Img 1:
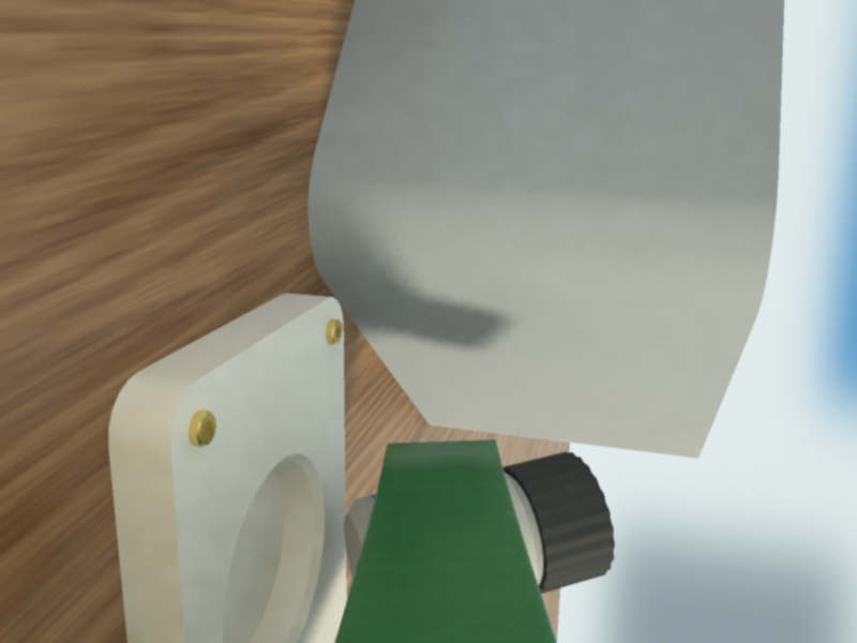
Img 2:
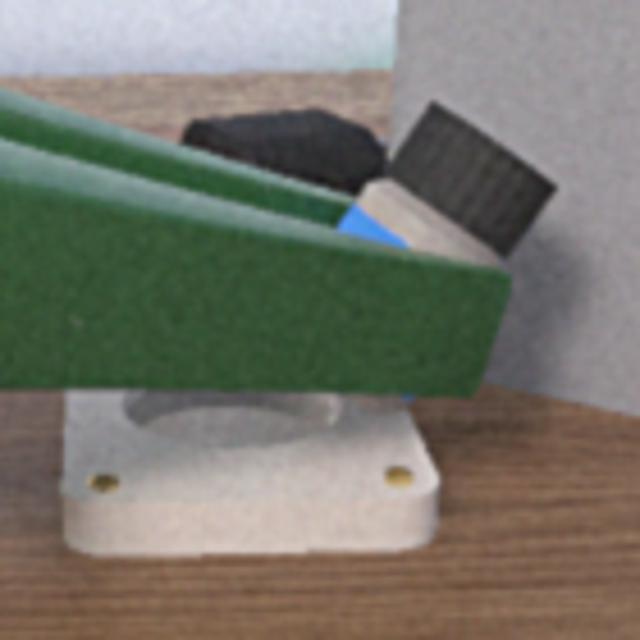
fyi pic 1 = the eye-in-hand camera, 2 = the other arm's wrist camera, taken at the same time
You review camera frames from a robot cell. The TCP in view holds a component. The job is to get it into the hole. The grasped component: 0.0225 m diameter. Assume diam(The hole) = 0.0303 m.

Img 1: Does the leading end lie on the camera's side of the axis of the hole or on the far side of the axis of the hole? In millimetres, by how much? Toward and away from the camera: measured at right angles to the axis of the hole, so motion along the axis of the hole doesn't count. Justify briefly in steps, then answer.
Img 1: leading end at (359, 573), hole at (280, 569)
Img 2: leading end at (330, 377), hole at (231, 403)
Let g be the gap along the axis, d the offset away from img 1's camera, and s the offset downward in img 1
s ≈ -1.5 mm
In img 1 it looks 12.1 mm out along the axis: 0.93 g + 0.37 d = 12.1
In img 2 it looks 14.1 mm across the axis (right is positive): 0.86 d - 0.5 s = 14.1
Solving: g = 6.8 mm, d = 15.5 mm
=> 15.5 mm to the far side
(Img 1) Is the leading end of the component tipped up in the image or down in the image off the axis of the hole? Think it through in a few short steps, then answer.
Leading end at (359, 573)
30 mm back along its center line: (531, 526)
If it were straight, that would be at (549, 606)
The difference has a component of 79.7 px up in the image
At about 6.54 px/mm, that's 79.7 / 6.54 = 12.2 mm
Its back end leans asin(12.2 / 30) = 24° that way, so its leading end points down in the image
=> Down
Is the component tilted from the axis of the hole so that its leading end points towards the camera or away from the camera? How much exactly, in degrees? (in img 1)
26° towards
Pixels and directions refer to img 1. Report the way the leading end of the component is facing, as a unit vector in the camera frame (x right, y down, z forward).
[-0.94, 0.17, -0.29]
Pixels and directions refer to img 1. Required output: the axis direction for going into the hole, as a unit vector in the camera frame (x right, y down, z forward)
[-0.96, -0.09, 0.25]
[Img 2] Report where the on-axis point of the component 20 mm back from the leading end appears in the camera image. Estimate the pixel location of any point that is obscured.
(412, 261)
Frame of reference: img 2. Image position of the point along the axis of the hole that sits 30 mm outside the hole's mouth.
(234, 206)
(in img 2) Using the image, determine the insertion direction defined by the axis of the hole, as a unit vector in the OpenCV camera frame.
[0.00, 0.92, 0.40]
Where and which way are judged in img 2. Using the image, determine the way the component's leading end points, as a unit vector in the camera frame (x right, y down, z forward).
[-0.56, 0.80, 0.21]
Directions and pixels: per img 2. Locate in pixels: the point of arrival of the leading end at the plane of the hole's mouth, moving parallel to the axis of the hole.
(328, 421)
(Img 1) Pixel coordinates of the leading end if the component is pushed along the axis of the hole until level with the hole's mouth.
(318, 565)
